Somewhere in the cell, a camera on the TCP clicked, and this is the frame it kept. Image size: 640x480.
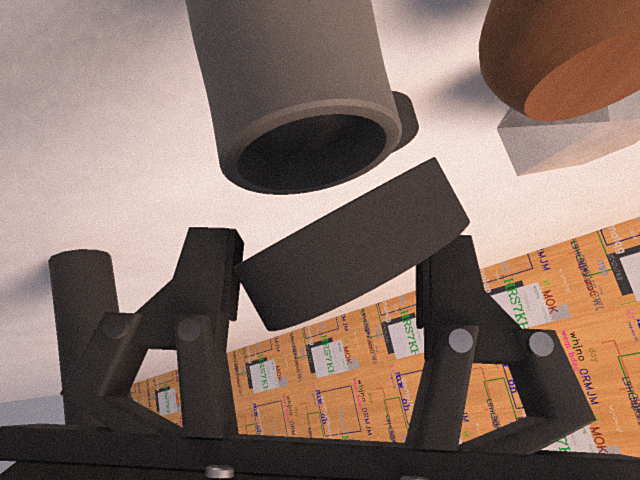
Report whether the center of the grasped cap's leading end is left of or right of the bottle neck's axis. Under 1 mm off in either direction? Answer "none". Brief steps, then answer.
Leading end at (332, 212), bottle neck at (312, 157)
Gap along the axis ≈ 16.7 mm
Pushed straight on, it lands at (317, 147)
Its miss has a component of 6.8 px right
Scale that way ≈ 4.2 px/mm
Offset = 6.8 / 4.2 = 1.6 mm
So: Right

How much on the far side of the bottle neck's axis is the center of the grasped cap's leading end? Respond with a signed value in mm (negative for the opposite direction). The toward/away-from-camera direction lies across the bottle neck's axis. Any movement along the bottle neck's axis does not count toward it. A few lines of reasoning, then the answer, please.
Leading end at (332, 212), bottle neck at (312, 157)
Gap along the axis ≈ 16.7 mm
Pushed straight on, it lands at (317, 147)
Its miss has a component of 8.5 px toward the camera
Scale that way ≈ 1.93 px/mm
Offset = 8.5 / 1.93 = 4.4 mm
So: -4.4

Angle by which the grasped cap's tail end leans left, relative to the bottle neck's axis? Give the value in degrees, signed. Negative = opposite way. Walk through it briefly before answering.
Leading end at (332, 212)
10 mm back along its center line: (354, 252)
If it were straight, that would be at (342, 255)
The difference has a component of 12.3 px right
At about 4.53 px/mm, that's 12.3 / 4.53 = 2.7 mm
Its tail end leans asin(2.7 / 10) = 16° that way, so its leading end points left
So: -16

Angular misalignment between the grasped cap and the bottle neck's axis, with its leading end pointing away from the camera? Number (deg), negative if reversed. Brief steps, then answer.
If it were straight, the grasped cap would be seen about 70° from end-on
It's seen about 89° from end-on
Its tail end leans 89 - 70 = 19° away from the camera, so its leading end points toward the camera
So: -19

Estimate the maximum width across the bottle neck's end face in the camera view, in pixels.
178

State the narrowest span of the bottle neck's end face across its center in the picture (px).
82

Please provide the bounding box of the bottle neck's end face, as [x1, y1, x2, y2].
[224, 105, 399, 194]

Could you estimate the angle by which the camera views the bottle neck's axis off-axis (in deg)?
64

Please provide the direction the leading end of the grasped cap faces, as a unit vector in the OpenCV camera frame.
[-0.48, -0.88, -0.02]

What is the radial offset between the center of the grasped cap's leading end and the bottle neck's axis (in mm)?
4.7
